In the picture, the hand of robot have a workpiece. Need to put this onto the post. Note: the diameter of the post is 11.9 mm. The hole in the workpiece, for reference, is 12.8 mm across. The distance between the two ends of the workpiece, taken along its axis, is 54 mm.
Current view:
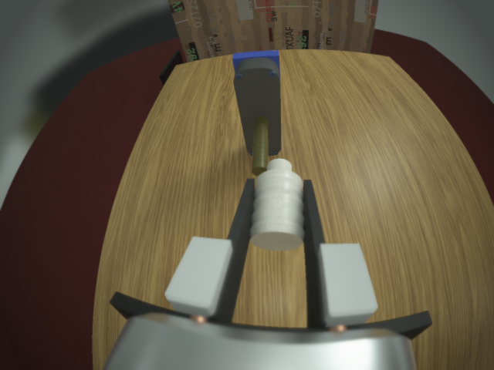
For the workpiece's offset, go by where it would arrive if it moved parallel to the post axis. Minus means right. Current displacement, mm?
-13.8 mm

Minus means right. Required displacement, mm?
13.8 mm

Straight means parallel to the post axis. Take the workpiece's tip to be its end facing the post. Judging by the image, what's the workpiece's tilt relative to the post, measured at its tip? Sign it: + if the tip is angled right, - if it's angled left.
2.9°

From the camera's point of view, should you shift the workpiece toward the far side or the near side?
The far side

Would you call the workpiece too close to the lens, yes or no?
Yes

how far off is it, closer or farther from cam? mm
closer, 7.0 mm

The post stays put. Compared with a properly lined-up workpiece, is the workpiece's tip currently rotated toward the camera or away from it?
The tip is rotated 6.3° away from the camera.

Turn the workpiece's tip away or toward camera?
toward
